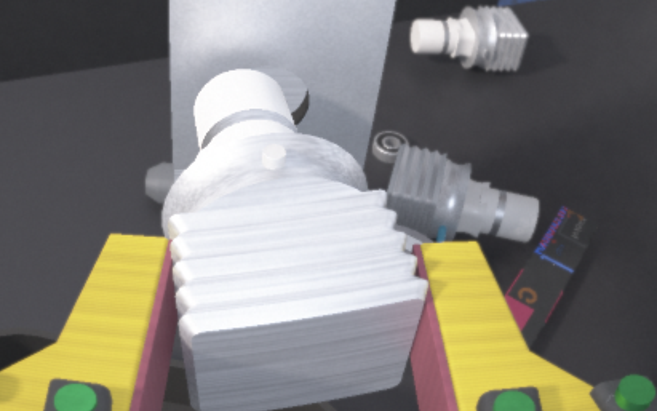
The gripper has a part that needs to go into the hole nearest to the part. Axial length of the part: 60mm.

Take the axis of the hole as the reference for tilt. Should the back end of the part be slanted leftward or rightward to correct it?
It should be slanted leftward.
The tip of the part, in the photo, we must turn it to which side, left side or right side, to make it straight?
right
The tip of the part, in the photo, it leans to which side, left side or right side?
left
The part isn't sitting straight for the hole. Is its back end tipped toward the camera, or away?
Toward
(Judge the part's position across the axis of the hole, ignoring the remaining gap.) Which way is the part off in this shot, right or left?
It's off to the left.
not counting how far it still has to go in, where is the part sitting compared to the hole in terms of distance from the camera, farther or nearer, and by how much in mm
nearer, 3.4 mm
